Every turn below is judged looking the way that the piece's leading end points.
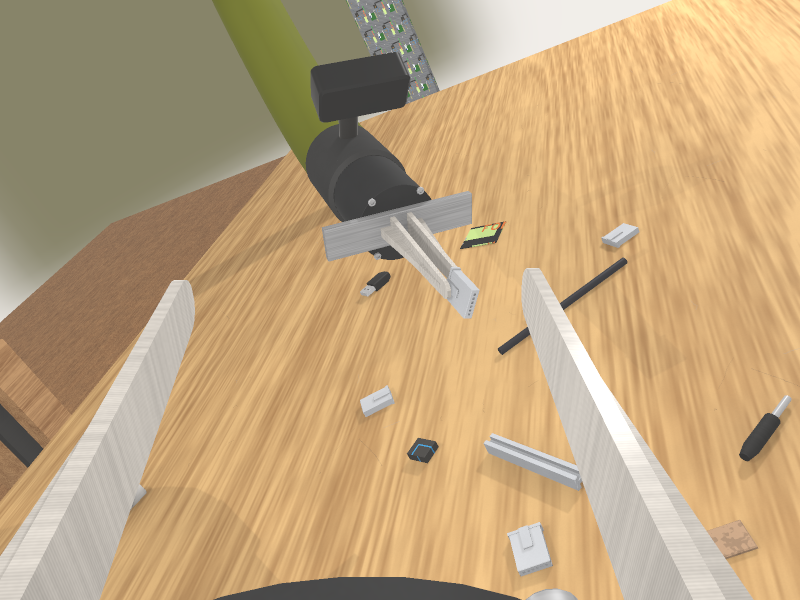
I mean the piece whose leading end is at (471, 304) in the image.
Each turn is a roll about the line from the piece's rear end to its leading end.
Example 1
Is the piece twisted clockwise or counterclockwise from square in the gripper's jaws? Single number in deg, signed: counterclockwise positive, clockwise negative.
17
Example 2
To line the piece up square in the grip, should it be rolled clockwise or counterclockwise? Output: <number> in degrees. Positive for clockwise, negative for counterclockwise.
17
